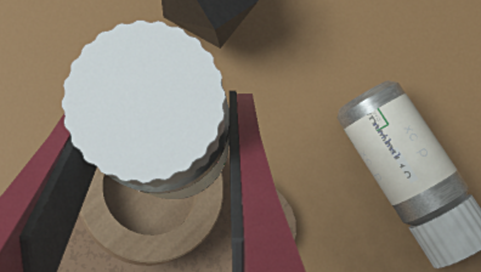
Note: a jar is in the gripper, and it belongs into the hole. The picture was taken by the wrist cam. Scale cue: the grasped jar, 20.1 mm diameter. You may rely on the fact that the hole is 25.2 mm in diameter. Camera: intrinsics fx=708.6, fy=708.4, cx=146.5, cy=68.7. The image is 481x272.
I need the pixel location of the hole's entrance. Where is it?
(150, 186)
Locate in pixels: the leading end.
(174, 144)
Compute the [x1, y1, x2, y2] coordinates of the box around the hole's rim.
[102, 139, 198, 235]
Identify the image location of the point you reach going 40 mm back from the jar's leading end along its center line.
(151, 112)
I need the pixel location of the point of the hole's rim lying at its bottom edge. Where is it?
(150, 235)
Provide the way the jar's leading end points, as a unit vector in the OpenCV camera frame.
[0.11, 0.21, 0.97]
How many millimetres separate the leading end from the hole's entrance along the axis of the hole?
Hard to tell when looking along the axis: roughly 47 to 67 mm. A look from the side would settle it.
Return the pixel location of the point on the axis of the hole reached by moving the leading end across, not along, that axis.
(176, 136)
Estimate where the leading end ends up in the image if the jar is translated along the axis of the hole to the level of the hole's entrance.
(149, 191)
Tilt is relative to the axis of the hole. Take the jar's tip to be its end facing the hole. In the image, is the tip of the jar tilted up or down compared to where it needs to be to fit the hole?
up
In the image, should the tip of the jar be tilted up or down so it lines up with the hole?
down
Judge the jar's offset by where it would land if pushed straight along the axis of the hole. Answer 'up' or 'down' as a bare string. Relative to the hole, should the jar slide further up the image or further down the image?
up
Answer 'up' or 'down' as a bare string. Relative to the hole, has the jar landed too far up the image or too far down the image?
down
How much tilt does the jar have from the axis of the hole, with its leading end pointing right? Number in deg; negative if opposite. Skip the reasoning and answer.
11
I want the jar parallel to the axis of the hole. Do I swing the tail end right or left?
Right
